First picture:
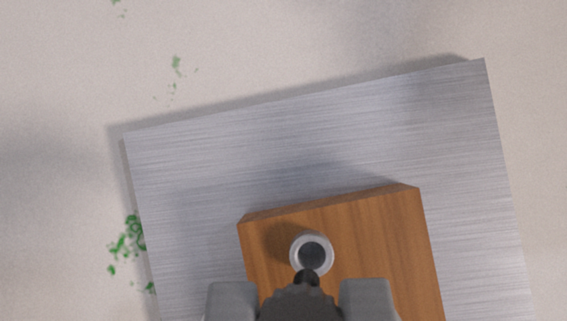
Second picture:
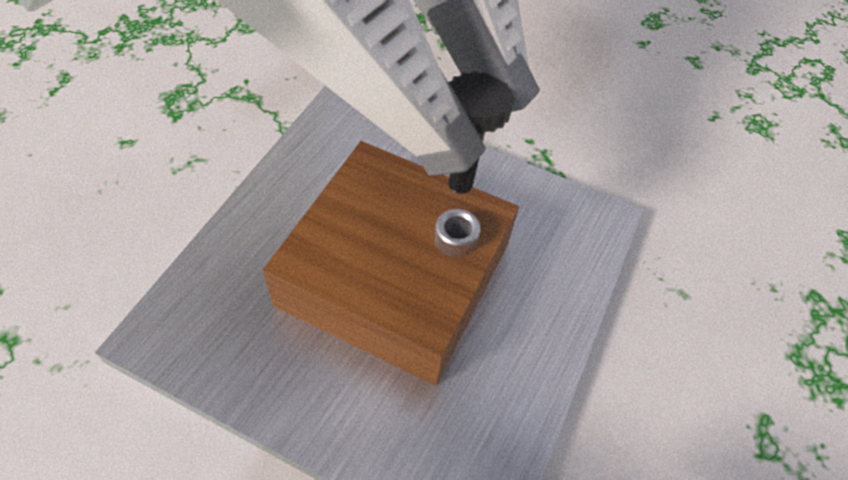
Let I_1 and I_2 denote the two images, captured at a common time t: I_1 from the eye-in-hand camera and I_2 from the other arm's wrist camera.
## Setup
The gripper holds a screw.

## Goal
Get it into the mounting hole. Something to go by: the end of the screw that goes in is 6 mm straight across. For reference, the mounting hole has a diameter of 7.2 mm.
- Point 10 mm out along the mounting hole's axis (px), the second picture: (462, 201)
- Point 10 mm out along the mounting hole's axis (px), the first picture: (313, 267)
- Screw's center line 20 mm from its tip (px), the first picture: (301, 317)

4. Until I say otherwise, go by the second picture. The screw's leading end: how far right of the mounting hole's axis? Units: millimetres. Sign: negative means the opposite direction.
-1.1

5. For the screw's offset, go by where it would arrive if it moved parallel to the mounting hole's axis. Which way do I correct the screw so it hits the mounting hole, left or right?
right

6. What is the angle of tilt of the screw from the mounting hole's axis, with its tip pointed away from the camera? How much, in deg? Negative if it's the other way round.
-3.7

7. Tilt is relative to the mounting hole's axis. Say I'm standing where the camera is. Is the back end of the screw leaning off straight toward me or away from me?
Away
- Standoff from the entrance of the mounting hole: 12.8 mm
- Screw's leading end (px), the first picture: (306, 281)
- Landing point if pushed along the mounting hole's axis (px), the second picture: (455, 217)

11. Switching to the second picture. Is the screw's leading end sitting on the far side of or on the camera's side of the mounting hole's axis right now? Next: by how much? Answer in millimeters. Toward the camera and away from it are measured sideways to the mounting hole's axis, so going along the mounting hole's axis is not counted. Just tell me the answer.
Far side, 2.5 mm

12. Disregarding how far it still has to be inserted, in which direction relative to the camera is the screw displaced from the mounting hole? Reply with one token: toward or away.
away
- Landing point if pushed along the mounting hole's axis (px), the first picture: (305, 265)
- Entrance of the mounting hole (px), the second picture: (458, 225)
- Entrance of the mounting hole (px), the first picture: (311, 256)
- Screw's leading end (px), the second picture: (460, 185)
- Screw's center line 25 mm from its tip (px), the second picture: (477, 103)
